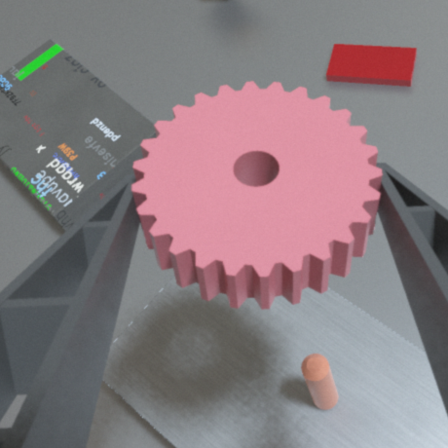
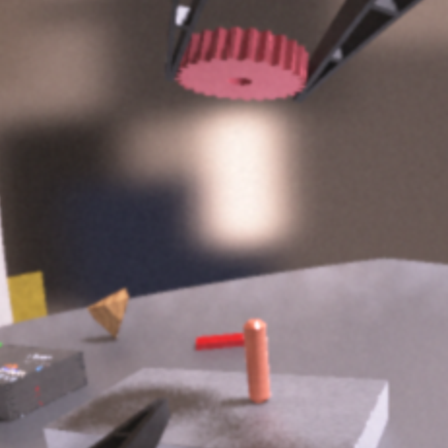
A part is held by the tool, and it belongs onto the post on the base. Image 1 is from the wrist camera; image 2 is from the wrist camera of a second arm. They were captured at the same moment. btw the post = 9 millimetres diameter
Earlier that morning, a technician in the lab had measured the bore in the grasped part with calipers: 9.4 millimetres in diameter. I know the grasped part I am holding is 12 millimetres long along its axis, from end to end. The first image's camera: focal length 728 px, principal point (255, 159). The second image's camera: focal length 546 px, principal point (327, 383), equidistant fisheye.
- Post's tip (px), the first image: (314, 364)
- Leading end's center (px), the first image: (258, 204)
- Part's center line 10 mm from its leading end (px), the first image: (256, 175)
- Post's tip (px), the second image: (253, 320)
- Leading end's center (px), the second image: (239, 81)
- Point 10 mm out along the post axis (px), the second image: (252, 295)
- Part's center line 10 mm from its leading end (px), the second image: (242, 58)
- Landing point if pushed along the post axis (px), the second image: (252, 320)
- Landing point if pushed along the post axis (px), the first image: (313, 361)
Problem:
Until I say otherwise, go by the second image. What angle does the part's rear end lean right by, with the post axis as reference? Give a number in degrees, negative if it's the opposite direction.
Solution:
7
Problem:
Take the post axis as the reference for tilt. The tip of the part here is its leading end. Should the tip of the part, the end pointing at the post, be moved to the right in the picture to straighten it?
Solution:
Yes
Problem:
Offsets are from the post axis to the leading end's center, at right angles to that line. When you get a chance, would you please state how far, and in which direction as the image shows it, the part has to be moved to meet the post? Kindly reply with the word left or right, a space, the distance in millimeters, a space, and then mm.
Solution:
right 0.7 mm
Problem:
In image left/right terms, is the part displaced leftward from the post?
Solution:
Yes
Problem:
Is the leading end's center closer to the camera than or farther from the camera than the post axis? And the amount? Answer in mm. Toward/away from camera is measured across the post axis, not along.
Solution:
1.0 mm farther
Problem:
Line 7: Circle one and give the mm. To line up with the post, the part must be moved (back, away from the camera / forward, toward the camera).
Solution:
Forward, toward the camera, 1.0 mm
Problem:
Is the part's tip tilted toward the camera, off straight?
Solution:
Yes.
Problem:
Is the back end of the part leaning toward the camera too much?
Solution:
No
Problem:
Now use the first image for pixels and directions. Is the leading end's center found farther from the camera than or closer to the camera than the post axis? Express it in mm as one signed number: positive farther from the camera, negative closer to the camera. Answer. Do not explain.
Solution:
1.2
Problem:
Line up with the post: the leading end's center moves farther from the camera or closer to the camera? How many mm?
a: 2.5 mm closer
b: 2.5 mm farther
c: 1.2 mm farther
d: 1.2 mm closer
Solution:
d
